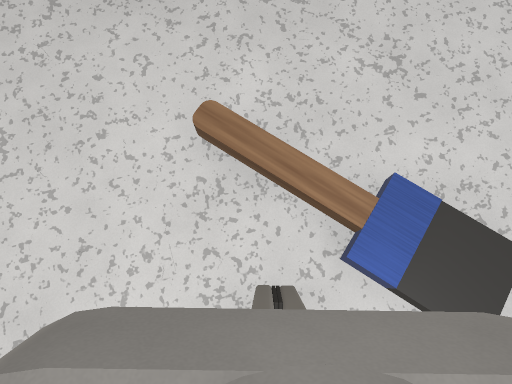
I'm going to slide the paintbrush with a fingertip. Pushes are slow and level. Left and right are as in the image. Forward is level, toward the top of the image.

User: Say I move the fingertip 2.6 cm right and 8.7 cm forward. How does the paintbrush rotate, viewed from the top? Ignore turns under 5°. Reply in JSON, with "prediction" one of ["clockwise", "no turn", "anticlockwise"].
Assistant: {"prediction": "clockwise"}

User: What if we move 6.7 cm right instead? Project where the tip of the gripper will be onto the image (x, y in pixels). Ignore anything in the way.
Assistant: (418, 303)

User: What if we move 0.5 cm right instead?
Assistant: (285, 303)

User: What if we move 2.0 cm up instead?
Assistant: (278, 305)

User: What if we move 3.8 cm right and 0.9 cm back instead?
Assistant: (358, 324)
